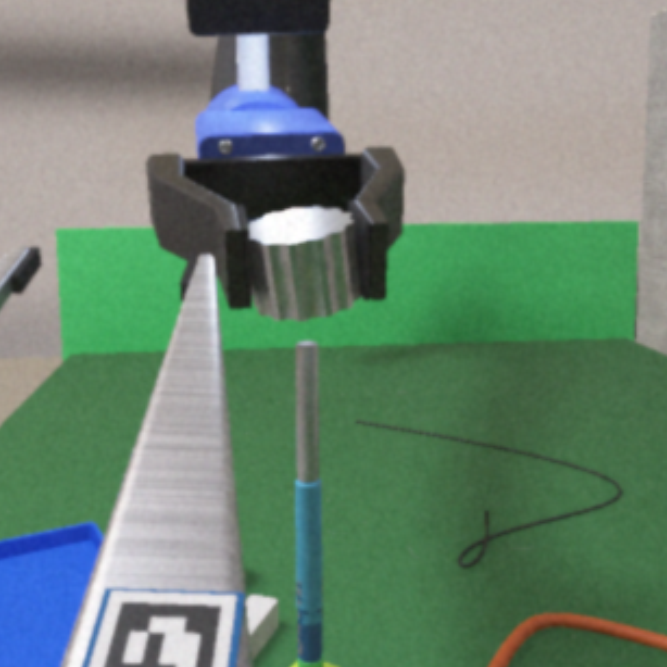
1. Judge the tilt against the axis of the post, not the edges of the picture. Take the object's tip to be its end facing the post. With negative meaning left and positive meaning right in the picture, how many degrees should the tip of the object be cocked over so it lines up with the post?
-7°

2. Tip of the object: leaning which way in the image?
Right

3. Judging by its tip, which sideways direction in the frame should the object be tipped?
Left

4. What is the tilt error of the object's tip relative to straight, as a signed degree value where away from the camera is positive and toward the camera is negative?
+14°

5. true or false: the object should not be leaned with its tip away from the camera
true

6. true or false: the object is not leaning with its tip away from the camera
false
